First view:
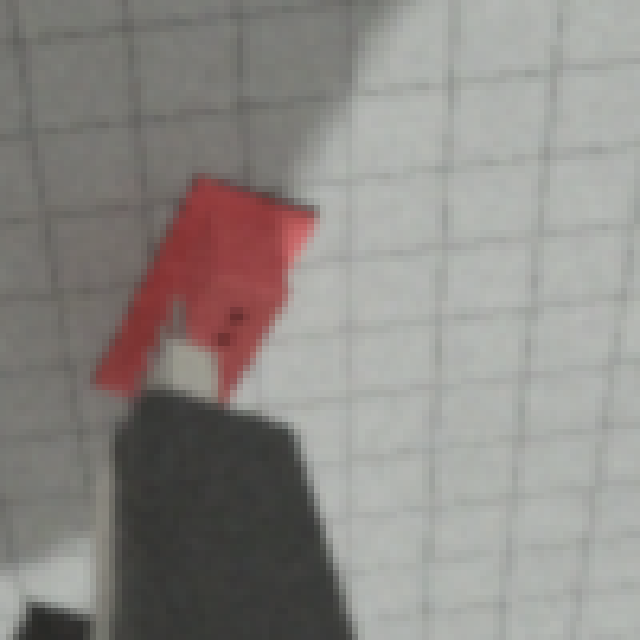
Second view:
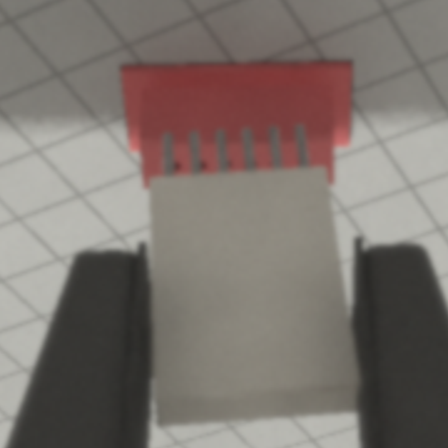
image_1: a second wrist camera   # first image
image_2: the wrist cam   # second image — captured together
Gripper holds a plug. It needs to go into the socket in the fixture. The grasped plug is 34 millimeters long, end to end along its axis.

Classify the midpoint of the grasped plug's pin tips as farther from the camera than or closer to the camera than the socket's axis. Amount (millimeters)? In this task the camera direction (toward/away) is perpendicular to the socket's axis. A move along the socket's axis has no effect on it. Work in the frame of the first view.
Closer, 2 mm
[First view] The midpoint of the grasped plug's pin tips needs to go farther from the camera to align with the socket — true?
Yes
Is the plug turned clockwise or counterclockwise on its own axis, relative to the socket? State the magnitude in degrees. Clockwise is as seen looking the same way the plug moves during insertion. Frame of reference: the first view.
0°
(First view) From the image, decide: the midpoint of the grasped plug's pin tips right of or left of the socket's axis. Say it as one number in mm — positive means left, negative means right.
4
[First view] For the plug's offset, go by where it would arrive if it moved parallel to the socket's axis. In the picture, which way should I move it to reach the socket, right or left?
right
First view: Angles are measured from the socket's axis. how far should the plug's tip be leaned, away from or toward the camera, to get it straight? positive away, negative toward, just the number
-3°
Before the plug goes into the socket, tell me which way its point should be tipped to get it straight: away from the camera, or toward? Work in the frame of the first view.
Toward
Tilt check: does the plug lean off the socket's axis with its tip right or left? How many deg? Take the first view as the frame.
Left, 1°
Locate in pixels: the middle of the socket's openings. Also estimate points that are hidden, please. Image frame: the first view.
x=204, y=373
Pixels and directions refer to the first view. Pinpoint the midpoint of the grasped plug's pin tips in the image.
x=148, y=364
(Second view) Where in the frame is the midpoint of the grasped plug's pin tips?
x=233, y=132
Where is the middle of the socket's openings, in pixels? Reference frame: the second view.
x=237, y=165
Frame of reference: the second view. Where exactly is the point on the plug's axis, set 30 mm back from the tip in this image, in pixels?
x=254, y=369
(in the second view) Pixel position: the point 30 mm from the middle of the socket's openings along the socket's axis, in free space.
x=236, y=403
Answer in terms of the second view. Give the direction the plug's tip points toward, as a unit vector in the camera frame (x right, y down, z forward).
[-0.09, -0.68, 0.73]
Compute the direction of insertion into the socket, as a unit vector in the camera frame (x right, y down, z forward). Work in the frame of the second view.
[-0.02, -0.69, 0.73]
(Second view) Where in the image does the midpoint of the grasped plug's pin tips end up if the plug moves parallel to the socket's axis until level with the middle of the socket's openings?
x=233, y=128
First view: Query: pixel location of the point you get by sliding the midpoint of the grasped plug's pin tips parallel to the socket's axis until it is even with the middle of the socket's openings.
x=148, y=359
